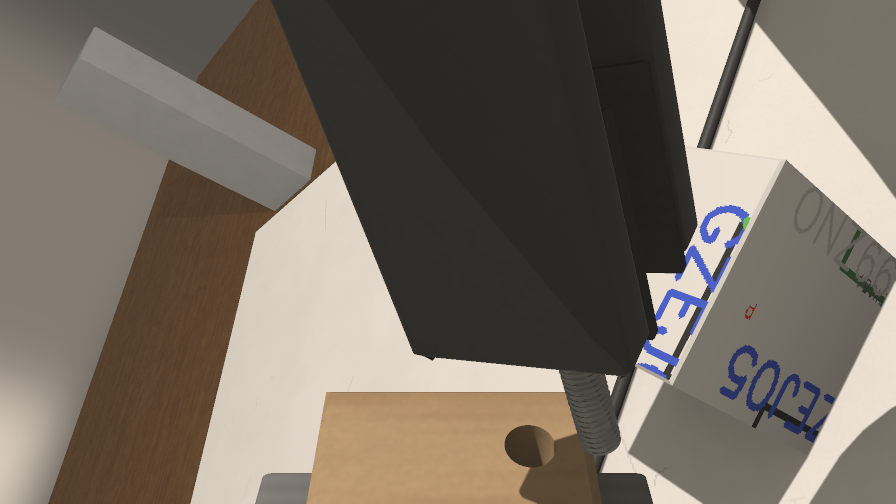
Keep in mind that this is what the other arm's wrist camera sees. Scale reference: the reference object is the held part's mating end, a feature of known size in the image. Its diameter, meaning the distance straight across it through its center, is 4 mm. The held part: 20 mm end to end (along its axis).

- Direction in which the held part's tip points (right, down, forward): [0.29, 0.84, 0.45]
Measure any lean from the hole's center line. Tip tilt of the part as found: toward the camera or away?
As found, the tip is tilted 6° toward the camera.
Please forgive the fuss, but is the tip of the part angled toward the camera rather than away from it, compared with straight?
Yes
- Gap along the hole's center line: 3.1 mm
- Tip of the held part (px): (601, 441)
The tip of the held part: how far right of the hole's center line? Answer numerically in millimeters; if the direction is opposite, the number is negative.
+6.7
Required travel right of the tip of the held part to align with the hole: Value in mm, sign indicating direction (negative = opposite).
-6.7
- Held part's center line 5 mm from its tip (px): (590, 402)
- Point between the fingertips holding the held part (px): (563, 297)
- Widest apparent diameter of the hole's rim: 51 px
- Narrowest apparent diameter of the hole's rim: 42 px
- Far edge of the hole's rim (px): (533, 425)
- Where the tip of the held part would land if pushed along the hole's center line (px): (597, 461)
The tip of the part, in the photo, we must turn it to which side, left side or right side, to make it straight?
left
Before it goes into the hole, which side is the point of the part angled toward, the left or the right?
It's angled toward the right.
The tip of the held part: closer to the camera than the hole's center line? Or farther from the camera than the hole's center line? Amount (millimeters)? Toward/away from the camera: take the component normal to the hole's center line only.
0.3 mm closer
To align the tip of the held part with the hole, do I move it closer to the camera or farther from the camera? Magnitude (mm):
0.3 mm farther
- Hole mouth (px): (530, 445)
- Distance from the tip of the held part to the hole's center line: 6.7 mm
